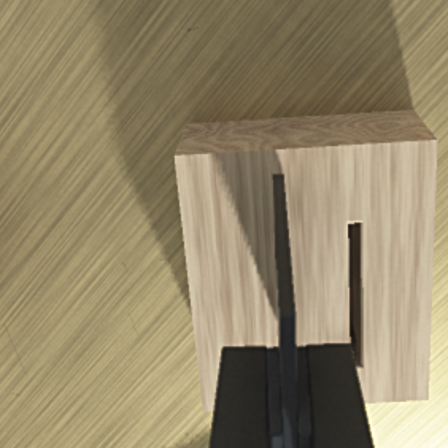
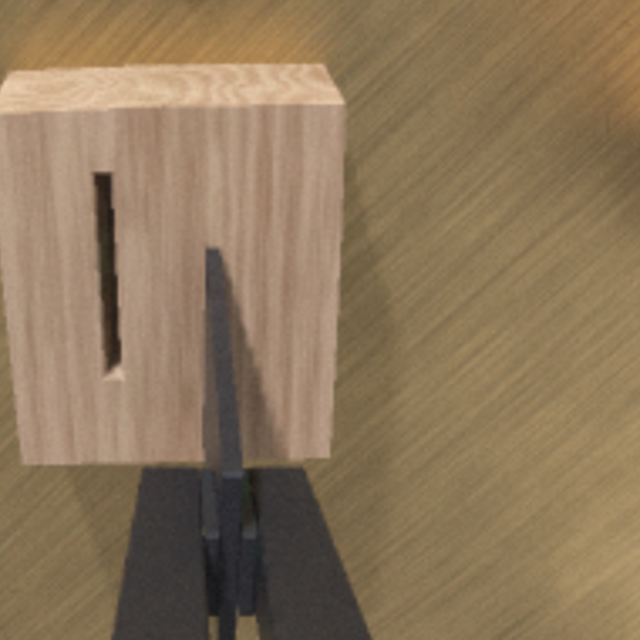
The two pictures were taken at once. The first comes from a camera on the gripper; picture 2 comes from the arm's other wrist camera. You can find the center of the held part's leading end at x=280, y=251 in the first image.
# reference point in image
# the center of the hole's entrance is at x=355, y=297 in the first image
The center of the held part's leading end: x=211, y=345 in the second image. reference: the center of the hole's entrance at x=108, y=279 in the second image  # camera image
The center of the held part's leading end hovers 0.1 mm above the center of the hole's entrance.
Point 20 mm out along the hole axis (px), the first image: x=366, y=345
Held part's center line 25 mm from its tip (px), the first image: x=283, y=306
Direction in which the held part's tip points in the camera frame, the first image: [0.00, -0.43, 0.90]
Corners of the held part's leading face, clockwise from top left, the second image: x=205, y=246, x=220, y=246, x=215, y=436, x=202, y=436
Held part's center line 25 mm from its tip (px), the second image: x=217, y=431
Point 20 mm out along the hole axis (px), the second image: x=101, y=340
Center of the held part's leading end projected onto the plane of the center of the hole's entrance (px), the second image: x=211, y=345
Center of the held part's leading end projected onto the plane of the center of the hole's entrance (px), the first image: x=280, y=251
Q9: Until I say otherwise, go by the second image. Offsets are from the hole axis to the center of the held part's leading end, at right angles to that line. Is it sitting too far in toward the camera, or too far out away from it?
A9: Too far out away from it
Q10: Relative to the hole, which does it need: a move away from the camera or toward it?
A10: toward
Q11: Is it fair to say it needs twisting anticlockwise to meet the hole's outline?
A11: Yes
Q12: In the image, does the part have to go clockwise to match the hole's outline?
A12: No.
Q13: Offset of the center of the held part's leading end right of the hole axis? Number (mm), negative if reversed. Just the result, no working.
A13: 15.6
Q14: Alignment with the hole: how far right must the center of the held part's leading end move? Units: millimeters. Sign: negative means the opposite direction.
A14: -15.6
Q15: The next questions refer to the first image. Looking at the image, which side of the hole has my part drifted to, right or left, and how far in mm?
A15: Left, 13.8 mm
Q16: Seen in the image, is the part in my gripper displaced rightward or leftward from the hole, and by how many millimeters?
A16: Leftward, 13.8 mm
